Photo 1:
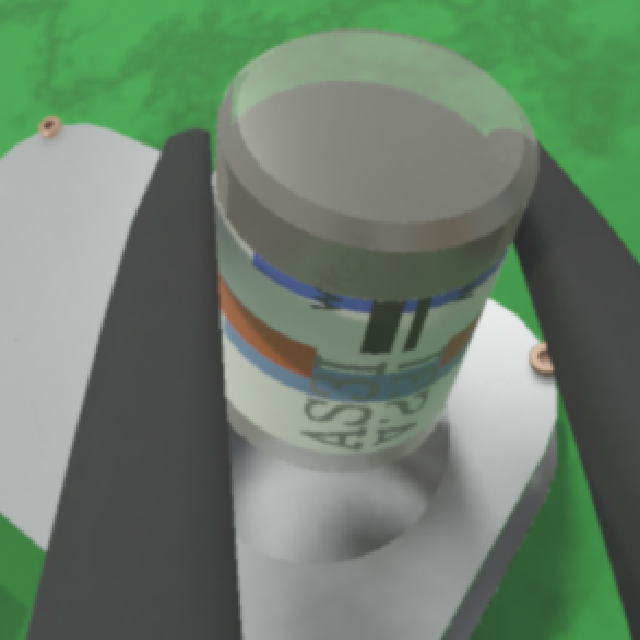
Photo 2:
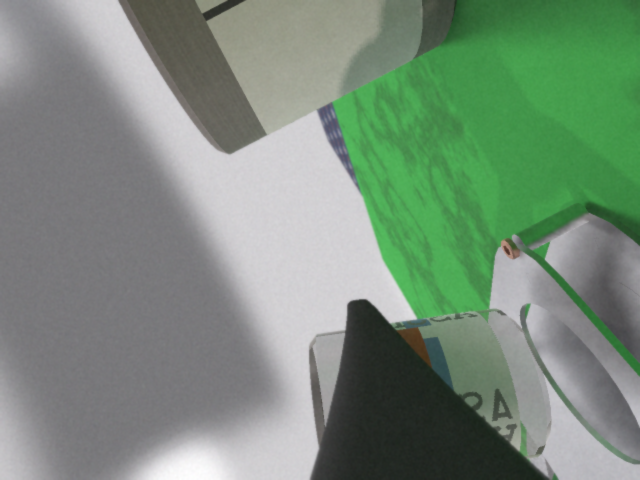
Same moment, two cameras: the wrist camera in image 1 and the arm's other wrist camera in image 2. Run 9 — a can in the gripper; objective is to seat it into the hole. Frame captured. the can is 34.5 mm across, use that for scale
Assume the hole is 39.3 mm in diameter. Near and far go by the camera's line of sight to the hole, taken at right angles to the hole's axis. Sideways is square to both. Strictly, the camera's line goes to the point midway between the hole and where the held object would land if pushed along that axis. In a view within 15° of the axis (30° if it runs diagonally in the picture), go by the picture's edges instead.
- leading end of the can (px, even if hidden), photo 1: (322, 367)
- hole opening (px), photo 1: (314, 427)
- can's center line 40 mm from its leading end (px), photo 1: (365, 174)
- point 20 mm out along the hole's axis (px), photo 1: (286, 367)
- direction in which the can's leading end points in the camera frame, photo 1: [0.00, 0.71, 0.70]
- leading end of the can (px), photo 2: (517, 377)
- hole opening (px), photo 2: (573, 378)
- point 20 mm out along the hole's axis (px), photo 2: (497, 416)
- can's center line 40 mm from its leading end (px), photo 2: (354, 400)
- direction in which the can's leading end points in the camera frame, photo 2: [0.99, -0.15, -0.02]
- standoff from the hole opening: 11.0 mm
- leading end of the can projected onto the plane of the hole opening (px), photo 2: (557, 357)
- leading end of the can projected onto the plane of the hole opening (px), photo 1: (335, 400)
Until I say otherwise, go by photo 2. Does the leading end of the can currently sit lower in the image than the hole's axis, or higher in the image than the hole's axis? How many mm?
higher, 5.4 mm
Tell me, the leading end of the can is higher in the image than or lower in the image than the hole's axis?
higher
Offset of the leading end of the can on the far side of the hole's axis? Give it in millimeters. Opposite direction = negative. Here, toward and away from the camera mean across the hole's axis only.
0.4
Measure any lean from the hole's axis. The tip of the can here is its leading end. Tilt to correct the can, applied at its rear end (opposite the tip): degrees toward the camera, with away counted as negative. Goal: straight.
-9°
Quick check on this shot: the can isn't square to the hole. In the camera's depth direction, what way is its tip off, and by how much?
Away from the camera, 9°
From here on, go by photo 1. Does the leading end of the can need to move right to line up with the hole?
no
